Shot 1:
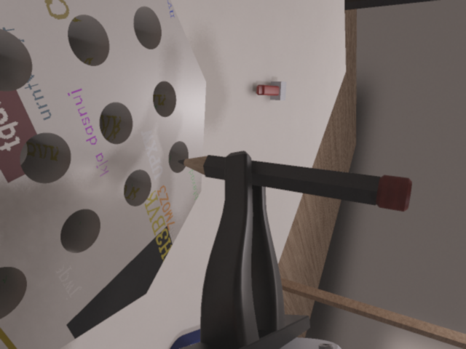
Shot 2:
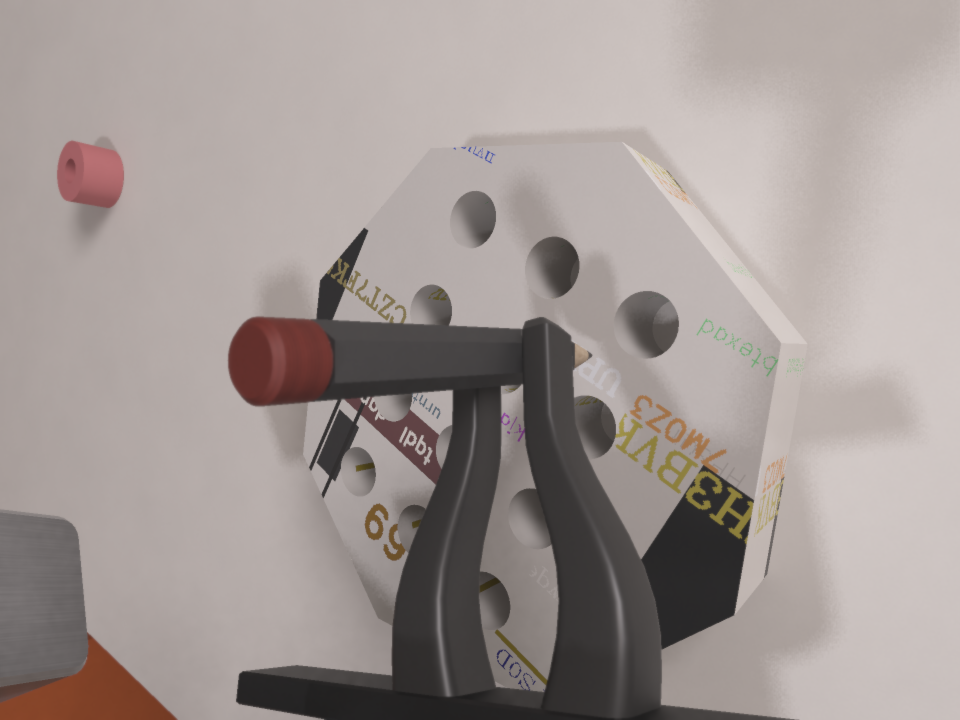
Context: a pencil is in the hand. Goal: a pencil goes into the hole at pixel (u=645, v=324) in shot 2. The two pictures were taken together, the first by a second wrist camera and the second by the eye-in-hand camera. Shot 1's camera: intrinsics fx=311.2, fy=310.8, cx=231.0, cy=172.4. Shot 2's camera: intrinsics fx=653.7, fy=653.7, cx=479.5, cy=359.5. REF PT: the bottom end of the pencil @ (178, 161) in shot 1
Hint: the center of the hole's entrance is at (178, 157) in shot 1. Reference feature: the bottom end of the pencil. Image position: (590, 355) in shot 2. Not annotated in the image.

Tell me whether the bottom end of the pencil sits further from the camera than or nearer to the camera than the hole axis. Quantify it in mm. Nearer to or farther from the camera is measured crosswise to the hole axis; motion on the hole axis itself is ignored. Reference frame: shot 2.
Further, 9 mm
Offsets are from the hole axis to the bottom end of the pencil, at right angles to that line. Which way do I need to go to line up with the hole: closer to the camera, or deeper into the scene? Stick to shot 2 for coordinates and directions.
Closer to the camera.
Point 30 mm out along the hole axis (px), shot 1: (233, 164)
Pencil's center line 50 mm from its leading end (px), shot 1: (289, 177)
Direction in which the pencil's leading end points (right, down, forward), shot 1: [-0.87, -0.13, 0.47]
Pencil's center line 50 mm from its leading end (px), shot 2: (453, 357)
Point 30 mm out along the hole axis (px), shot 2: (585, 320)
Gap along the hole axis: 9 mm
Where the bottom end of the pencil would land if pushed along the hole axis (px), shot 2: (607, 355)
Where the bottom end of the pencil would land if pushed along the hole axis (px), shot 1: (162, 159)
